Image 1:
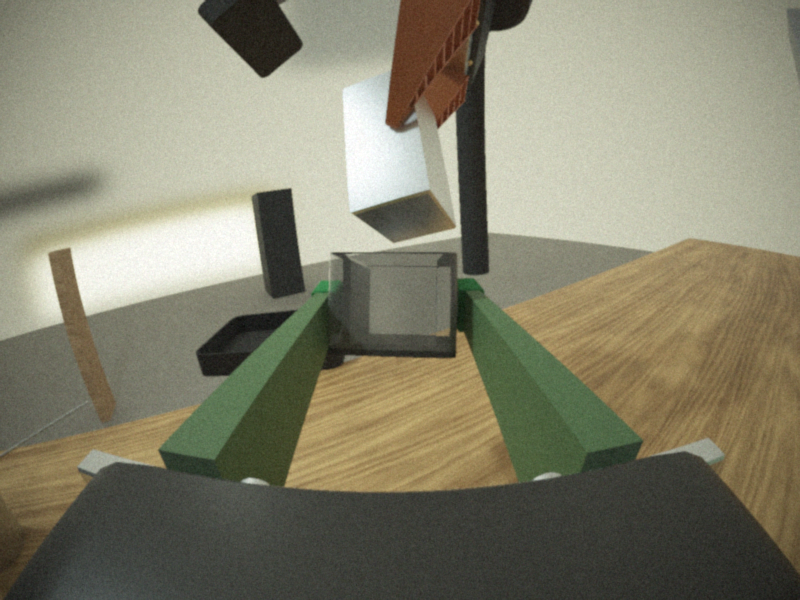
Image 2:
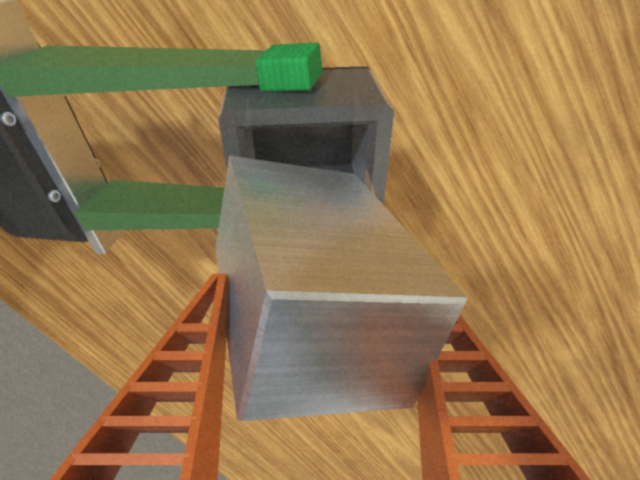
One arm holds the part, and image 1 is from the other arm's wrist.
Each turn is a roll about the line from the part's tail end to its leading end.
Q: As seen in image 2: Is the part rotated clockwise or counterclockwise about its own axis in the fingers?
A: Clockwise

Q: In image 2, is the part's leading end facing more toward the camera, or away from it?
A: Away
